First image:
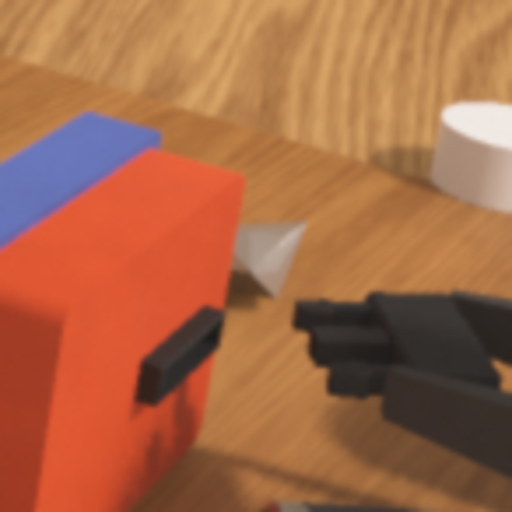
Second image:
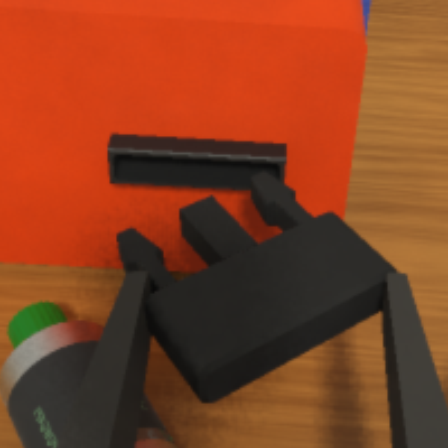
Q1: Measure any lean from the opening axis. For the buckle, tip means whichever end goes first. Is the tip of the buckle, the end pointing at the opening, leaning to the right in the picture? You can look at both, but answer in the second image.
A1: No
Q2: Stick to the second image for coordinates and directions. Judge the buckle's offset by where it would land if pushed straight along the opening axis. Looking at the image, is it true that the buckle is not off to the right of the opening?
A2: No
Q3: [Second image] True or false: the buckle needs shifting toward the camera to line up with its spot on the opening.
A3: False
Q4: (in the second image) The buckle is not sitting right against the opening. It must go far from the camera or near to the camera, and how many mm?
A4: Far from the camera, by 11.6 mm.
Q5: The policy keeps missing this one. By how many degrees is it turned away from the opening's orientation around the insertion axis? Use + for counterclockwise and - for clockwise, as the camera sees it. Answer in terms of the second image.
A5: 3.8°
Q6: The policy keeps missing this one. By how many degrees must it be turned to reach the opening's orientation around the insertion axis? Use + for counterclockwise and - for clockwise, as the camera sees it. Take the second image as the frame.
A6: -3.8°
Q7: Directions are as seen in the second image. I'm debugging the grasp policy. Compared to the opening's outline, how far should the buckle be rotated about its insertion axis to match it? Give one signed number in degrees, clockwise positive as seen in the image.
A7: 3.8°
